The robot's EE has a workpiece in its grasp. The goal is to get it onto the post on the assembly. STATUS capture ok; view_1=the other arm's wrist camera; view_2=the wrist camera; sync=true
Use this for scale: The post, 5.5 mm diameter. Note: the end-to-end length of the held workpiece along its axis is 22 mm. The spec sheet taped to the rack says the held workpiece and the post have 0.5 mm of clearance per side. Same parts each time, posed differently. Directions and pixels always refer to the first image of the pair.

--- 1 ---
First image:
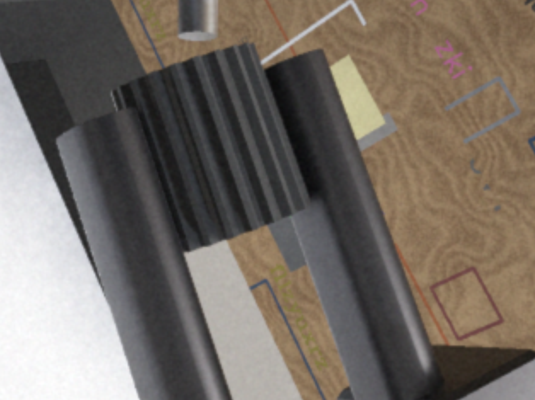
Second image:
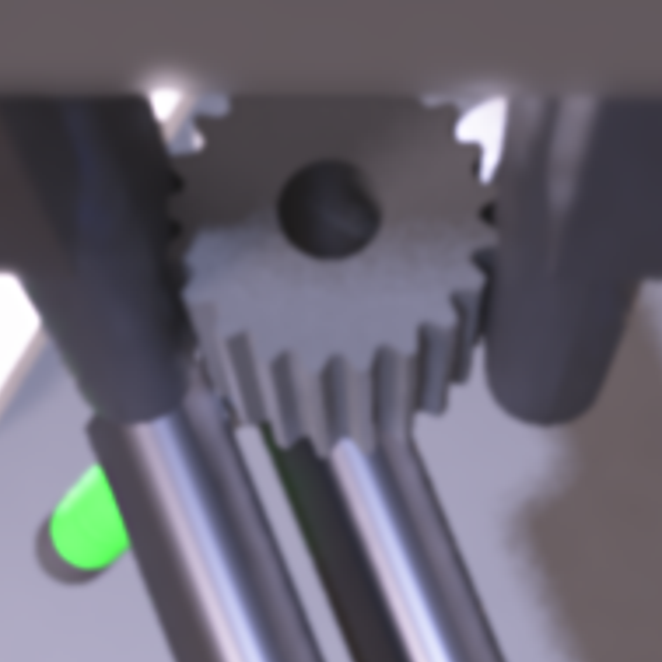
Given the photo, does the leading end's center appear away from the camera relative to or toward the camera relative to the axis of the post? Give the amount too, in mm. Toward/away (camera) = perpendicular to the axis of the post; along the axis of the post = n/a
toward, 0.9 mm

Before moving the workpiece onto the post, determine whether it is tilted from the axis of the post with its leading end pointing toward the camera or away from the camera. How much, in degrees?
toward, 5°
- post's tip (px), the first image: [197, 36]
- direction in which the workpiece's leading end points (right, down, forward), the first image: [-0.33, -0.93, 0.15]

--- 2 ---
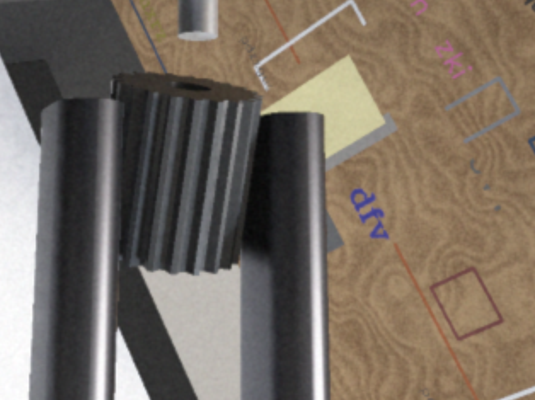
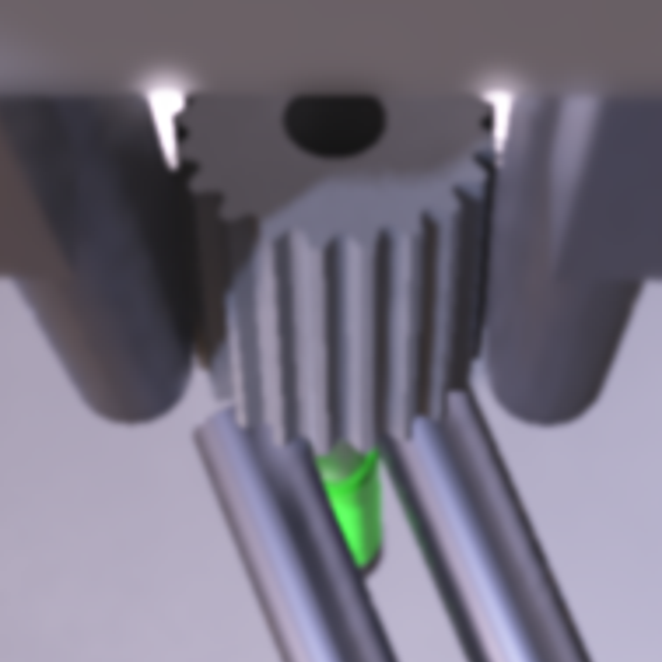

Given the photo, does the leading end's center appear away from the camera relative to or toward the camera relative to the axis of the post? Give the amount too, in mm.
0.0 mm

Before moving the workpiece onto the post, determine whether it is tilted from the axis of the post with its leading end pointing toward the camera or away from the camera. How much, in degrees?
toward, 19°
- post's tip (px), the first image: [197, 36]
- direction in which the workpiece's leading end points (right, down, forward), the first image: [0.14, -0.99, -0.06]

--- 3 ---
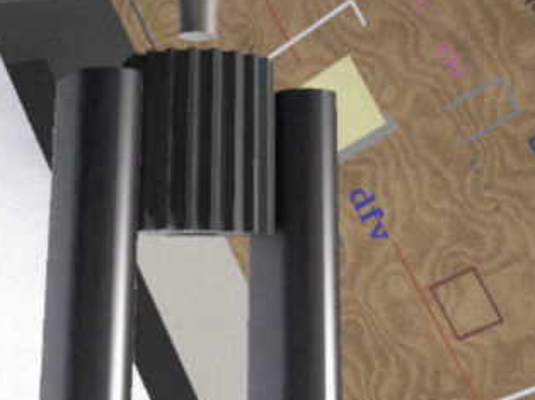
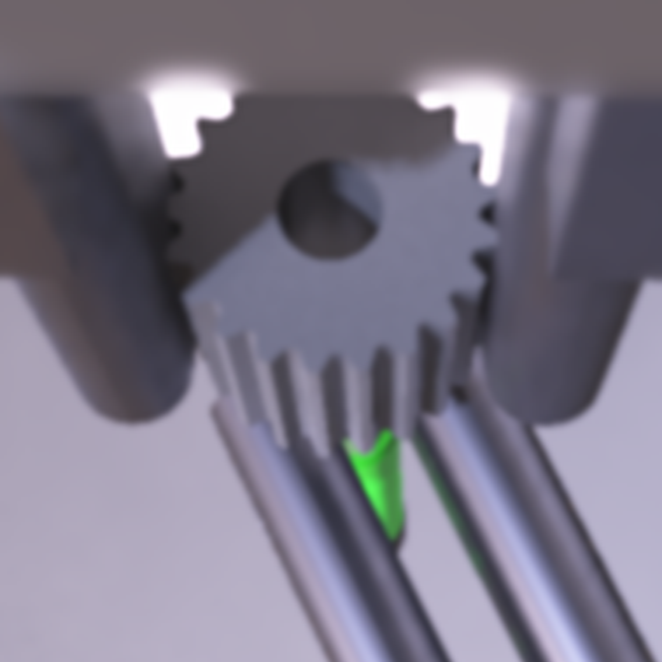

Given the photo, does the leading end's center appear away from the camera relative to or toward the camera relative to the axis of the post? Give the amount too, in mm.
toward, 0.3 mm

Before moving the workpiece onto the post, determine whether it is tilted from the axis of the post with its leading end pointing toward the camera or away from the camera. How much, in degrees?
away, 1°
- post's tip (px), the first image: [197, 36]
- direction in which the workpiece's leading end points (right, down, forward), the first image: [0.01, -0.96, 0.27]
